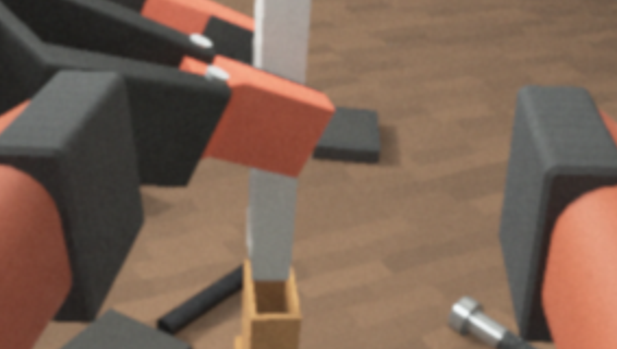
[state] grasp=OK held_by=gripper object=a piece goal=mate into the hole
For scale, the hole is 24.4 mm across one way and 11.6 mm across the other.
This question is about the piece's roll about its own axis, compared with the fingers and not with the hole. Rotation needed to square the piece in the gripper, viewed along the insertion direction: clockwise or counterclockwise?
Counterclockwise
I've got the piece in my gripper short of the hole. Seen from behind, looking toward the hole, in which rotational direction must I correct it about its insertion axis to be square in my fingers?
Counter-clockwise
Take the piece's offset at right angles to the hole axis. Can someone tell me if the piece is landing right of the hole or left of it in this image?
It's landing left of it.
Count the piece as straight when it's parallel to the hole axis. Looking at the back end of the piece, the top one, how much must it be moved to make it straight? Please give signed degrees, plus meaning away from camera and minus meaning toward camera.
-3°
